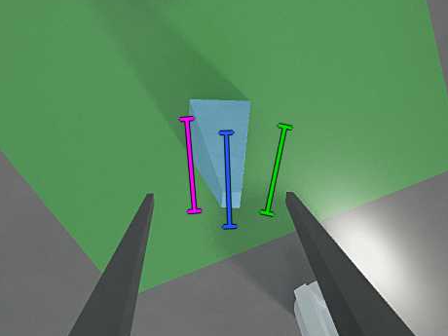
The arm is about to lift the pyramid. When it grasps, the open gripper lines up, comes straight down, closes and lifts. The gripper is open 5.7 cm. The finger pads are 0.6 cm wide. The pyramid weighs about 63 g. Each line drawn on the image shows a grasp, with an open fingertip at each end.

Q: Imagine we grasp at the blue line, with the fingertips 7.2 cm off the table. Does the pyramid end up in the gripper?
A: Yes.
